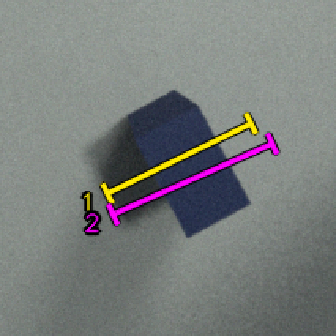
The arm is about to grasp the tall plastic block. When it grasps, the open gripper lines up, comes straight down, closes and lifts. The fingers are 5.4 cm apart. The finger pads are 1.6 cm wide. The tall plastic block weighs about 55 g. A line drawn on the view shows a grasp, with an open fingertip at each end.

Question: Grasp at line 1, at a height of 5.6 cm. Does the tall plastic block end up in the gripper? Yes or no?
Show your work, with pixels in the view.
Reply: Open fingertips: (107, 193) and (250, 123)
Way in: clear.
The fingers overlap it by 2.6 cm from their tips.
Width at the pads: 2.2 cm
Once gripped, the pads press on it head-on.
Weight: about 55 g
Center of mass: (179, 152), 0.1 cm horizontally from the middle of where it's gripped
The pads can hold that.
Answer: Yes
